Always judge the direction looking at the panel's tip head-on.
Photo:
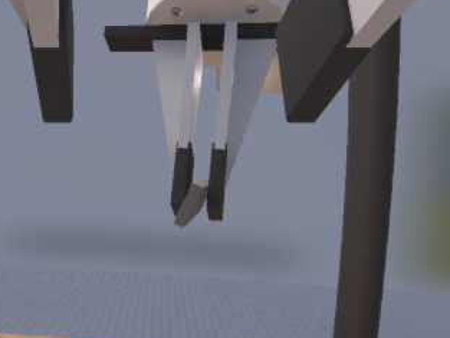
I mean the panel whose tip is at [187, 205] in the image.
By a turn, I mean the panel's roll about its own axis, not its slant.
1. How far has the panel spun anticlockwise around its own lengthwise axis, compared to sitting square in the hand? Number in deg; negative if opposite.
-22

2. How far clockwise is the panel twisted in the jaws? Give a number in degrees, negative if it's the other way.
22
